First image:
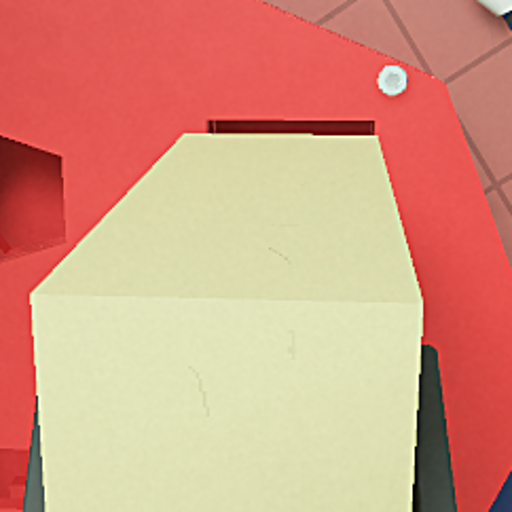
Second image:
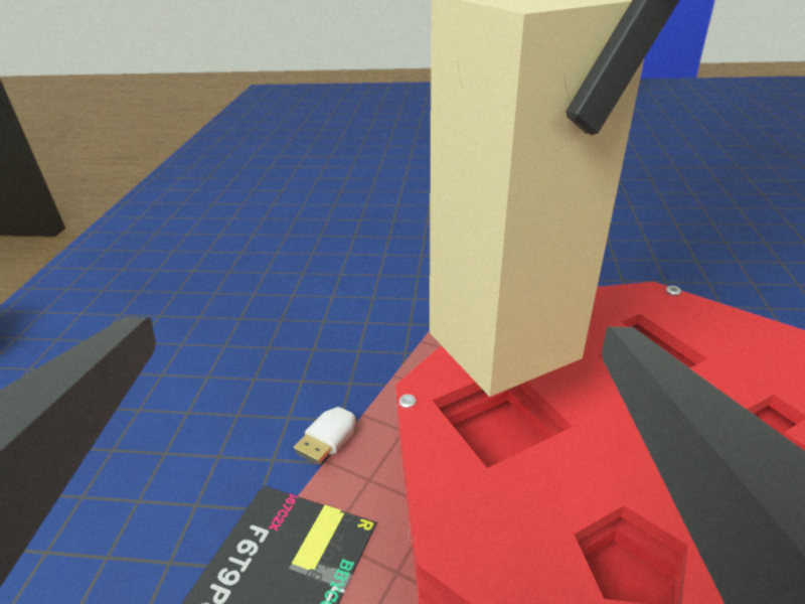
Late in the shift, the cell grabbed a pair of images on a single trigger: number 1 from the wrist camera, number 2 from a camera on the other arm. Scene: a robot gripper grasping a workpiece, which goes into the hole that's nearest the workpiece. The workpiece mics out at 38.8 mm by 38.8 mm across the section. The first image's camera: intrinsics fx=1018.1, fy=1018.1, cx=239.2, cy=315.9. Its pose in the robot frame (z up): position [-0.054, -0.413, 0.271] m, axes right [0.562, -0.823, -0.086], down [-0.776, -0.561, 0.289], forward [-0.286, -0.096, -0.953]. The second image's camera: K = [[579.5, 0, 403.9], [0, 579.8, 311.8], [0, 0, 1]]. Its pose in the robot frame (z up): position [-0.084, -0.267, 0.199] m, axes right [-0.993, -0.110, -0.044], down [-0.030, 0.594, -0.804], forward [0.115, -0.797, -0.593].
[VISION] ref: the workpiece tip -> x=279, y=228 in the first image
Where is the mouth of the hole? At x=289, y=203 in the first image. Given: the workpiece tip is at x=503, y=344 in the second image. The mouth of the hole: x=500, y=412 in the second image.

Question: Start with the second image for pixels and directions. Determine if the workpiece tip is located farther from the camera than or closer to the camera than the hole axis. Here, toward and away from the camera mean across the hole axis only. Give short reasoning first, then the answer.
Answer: Tip at x=503, y=344, hole at x=500, y=412
Gap along the axis ≈ 36.2 mm
Pushed straight in, it lands at x=498, y=415
Its miss has a component of 2.7 px closer to the camera
Scale that way ≈ 1.84 px/mm
Offset = 2.7 / 1.84 = 1.5 mm
=> closer
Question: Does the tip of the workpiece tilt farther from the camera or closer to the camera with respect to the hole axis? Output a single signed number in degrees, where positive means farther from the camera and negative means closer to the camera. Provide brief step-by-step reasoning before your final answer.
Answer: If it were straight, the workpiece would be seen about 51° from end-on
It's seen about 51° from end-on
Its tail end leans 51 - 51 = 0°
=> 0
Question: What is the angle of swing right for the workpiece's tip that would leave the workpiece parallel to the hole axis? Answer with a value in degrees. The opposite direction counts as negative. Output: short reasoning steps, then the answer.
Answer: Tip at x=503, y=344
50 mm back along its center line: x=516, y=218
If it were straight, that would be at x=512, y=219
The difference has a component of 3.5 px right
At about 3.29 px/mm, that's 3.5 / 3.29 = 1.1 mm
Its tail end leans asin(1.1 / 50) = 1° that way, so its tip points left
=> +1
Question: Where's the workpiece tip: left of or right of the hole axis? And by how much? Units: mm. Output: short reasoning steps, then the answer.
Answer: Tip at x=503, y=344, hole at x=500, y=412
Gap along the axis ≈ 36.2 mm
Pushed straight in, it lands at x=498, y=415
Its miss has a component of 1.9 px left
Scale that way ≈ 2.56 px/mm
Offset = 1.9 / 2.56 = 0.7 mm
=> 0.7 mm left
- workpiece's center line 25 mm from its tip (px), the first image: x=272, y=260
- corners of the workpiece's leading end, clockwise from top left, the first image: x=184, y=133, x=377, y=135, x=369, y=319, x=188, y=315
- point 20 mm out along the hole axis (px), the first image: x=285, y=220
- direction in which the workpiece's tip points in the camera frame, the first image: [0.09, -0.31, 0.95]
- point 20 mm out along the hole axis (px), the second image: x=503, y=375
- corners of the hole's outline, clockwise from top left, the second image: x=431, y=400, x=511, y=366, x=573, y=426, x=487, y=468
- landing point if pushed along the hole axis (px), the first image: x=286, y=197
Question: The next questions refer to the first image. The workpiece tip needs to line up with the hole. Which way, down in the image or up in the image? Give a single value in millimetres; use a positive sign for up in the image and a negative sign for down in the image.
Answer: -1.5
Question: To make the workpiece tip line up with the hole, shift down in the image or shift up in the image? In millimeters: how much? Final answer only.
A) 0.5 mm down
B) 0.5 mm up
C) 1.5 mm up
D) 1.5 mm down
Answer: D
